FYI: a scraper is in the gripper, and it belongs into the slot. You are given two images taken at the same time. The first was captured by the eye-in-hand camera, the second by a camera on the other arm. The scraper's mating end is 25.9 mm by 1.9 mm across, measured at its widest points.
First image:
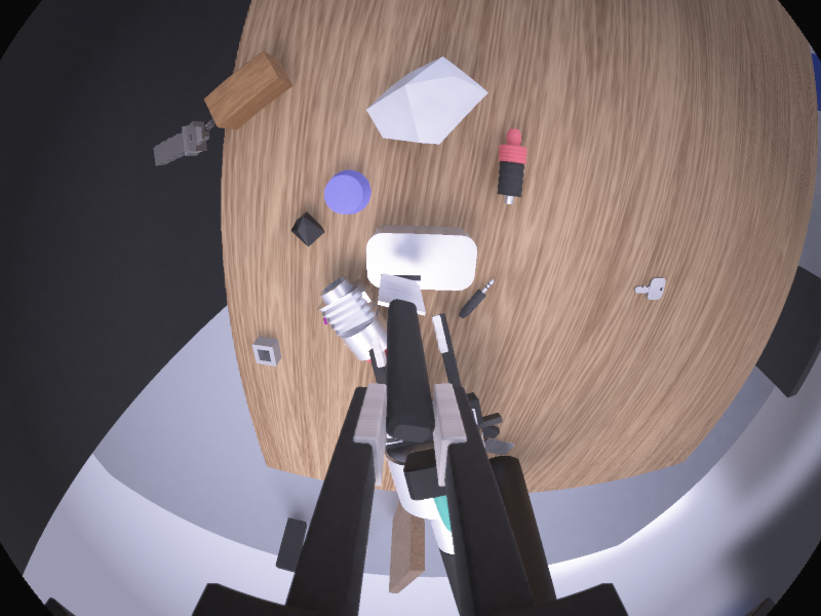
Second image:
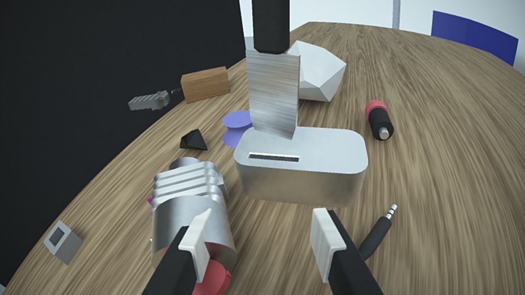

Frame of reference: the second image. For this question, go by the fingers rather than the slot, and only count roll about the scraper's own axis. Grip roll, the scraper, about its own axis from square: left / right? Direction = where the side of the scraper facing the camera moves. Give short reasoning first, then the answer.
Across its tip, its midline runs from [254, 129] to [291, 139]
Square in the fingers, that would run from [252, 132] to [293, 136]
So it's rolled about 17° left
Answer: left
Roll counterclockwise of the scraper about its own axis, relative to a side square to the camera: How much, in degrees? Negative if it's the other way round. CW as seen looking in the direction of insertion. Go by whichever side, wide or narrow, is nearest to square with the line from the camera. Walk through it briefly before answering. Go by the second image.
Across its tip, its midline runs from [254, 129] to [291, 139]
Square to the camera, that would run from [252, 134] to [293, 134]
So it's rolled about 27° clockwise
Answer: -27
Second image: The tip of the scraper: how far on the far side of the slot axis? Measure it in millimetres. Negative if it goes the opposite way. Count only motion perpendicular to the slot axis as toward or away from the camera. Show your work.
The second image: tip at [272, 134], slot at [273, 157]
The first image: tip at [399, 277], slot at [400, 277]
Let g be the gap along the axis, d the offset away from the second image's camera, and s the offset to the right in the second image
s ≈ 1.0 mm
In the second image it looks 12.1 mm out along the axis: 0.76 g + 0.65 d = 12.1
In the first image it looks 0.0 mm out along the axis: 0.37 g - 0.87 d - 0.33 s = 0.0
Solving: g = 11.9 mm, d = 4.7 mm
Answer: +4.7
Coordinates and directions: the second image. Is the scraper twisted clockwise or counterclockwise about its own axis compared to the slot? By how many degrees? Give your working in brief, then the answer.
Across its tip, its midline runs from [254, 129] to [291, 139]
Matched to the slot, that would run from [252, 132] to [293, 136]
So it's rolled about 15° clockwise
Answer: clockwise, 15 deg
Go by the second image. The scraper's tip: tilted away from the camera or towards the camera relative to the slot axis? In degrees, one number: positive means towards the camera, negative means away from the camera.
-1
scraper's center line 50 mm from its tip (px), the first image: [402, 313]
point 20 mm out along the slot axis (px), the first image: [399, 289]
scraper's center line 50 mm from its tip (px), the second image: [271, 38]
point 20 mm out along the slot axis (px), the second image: [270, 126]
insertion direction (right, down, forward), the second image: [0.10, 0.79, 0.61]
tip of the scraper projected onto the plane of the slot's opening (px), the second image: [274, 151]
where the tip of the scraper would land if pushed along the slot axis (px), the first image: [400, 271]
